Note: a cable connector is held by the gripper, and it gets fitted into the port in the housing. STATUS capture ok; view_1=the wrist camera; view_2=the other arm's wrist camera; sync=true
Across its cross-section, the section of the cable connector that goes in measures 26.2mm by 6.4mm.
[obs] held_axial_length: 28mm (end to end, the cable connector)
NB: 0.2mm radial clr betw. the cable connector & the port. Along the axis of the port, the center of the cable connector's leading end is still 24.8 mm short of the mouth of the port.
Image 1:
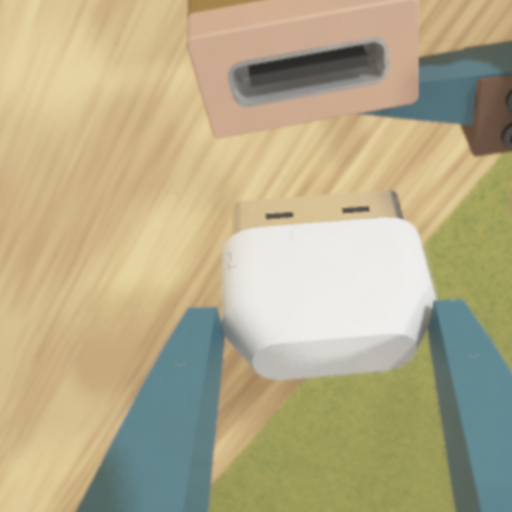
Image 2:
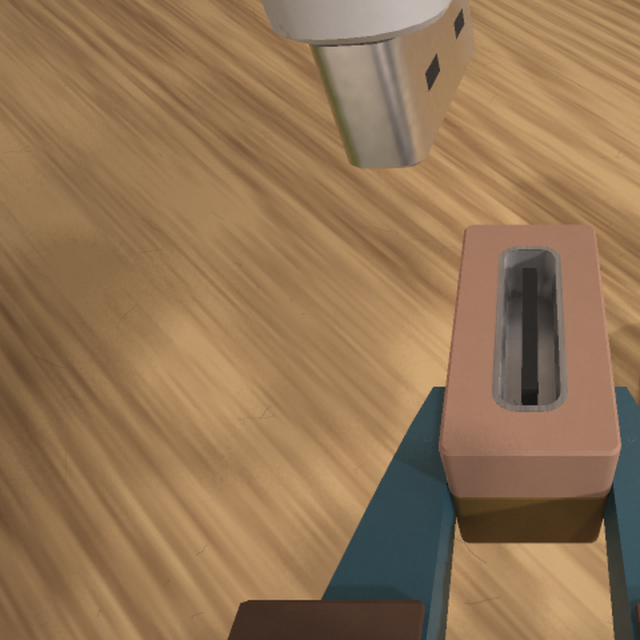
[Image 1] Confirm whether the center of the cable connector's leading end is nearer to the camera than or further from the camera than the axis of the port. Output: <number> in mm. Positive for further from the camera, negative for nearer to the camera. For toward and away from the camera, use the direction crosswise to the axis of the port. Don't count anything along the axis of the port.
9.6

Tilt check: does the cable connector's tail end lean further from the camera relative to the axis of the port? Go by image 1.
yes

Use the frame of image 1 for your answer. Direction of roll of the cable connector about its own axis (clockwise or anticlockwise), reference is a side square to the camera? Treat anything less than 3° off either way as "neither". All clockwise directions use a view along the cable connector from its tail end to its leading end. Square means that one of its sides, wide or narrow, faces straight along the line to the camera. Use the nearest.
clockwise

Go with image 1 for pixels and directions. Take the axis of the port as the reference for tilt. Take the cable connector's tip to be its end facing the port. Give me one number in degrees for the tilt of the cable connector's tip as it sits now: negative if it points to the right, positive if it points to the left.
-3°

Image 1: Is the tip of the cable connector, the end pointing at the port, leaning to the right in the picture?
Yes

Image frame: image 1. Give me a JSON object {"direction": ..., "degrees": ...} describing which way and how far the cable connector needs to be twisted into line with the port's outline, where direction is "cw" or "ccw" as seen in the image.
{"direction": "ccw", "degrees": 5}

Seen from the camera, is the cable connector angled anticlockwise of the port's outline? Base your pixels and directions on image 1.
No
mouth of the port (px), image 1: [309, 73]
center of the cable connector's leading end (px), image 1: [315, 209]
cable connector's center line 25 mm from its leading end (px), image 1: [332, 338]
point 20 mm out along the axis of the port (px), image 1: [326, 134]
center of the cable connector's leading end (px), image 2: [421, 98]
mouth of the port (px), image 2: [529, 318]
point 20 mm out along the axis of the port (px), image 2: [529, 167]
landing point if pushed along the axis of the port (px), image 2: [452, 298]
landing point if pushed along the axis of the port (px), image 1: [298, 127]

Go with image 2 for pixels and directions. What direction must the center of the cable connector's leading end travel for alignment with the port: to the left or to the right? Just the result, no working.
right

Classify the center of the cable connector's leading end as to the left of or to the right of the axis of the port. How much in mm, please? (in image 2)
left, 9.5 mm
